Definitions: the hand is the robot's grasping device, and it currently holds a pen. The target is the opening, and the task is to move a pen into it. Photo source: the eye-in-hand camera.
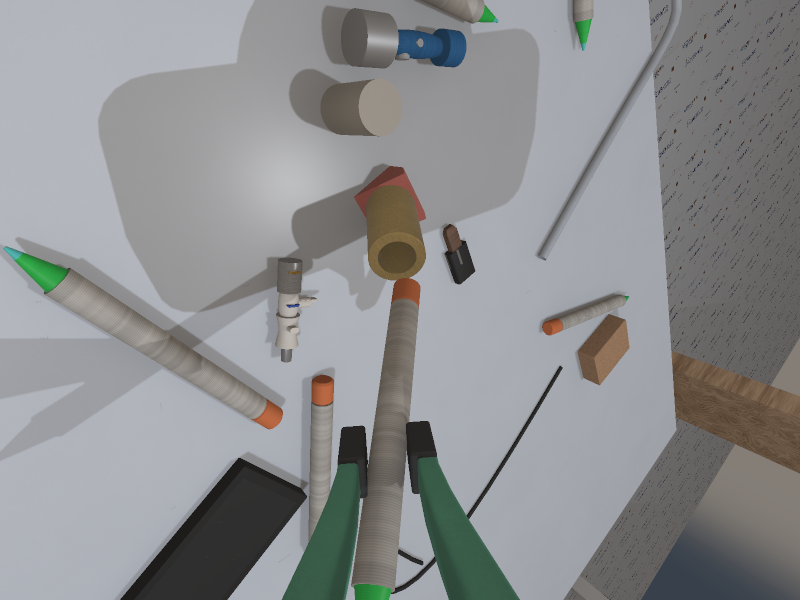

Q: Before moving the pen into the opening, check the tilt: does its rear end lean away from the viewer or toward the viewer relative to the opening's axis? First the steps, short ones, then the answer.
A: If it were straight, the pen would be seen about 38° from end-on
It's seen about 46° from end-on
Its rear end leans 46 - 38 = 8° away from the viewer, so its leading end points toward the viewer
Answer: away
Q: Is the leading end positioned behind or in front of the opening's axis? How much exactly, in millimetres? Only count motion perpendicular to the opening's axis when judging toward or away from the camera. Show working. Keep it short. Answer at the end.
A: Leading end at [407, 285], opening at [397, 258]
Gap along the axis ≈ 7.3 mm
Pushed straight in, it lands at [405, 274]
Its miss has a component of 17.8 px away from the viewer
Scale that way ≈ 2.01 px/mm
Offset = 17.8 / 2.01 = 8.9 mm
Answer: 8.9 mm behind
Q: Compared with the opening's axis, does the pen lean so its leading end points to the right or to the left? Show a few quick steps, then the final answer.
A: Leading end at [407, 285]
50 mm back along its center line: [394, 396]
If it were straight, that would be at [421, 383]
The difference has a component of 28.6 px to the left
At about 3.14 px/mm, that's 28.6 / 3.14 = 9.1 mm
Its rear end leans asin(9.1 / 50) = 10° that way, so its leading end points to the right
Answer: right
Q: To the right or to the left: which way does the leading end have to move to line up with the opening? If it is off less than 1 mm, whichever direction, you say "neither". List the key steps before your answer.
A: Leading end at [407, 285], opening at [397, 258]
Gap along the axis ≈ 7.3 mm
Pushed straight in, it lands at [405, 274]
Its miss has a component of 6.1 px to the right
Scale that way ≈ 2.47 px/mm
Offset = 6.1 / 2.47 = 2.5 mm
Answer: left
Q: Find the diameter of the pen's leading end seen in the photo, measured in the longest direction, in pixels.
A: 22
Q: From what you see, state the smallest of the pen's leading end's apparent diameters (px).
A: 15
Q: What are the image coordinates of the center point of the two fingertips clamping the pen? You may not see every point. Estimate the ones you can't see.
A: [386, 442]
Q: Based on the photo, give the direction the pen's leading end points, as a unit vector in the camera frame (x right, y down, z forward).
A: [0.09, -0.74, 0.67]
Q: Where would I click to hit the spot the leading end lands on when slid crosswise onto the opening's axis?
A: [398, 268]
